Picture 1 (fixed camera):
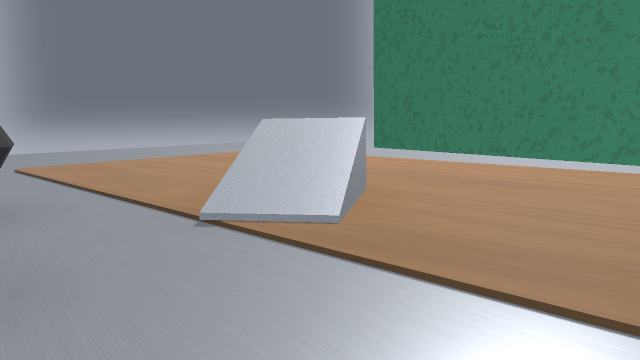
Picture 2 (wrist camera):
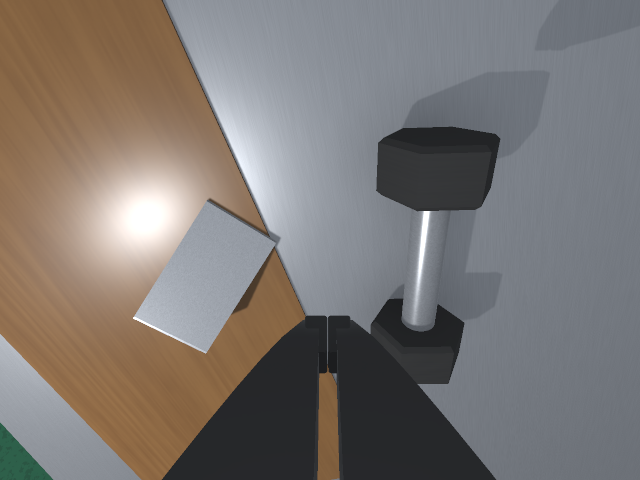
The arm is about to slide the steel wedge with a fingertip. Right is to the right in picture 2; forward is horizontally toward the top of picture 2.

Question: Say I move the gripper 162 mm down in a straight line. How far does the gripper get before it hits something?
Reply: About 152 mm
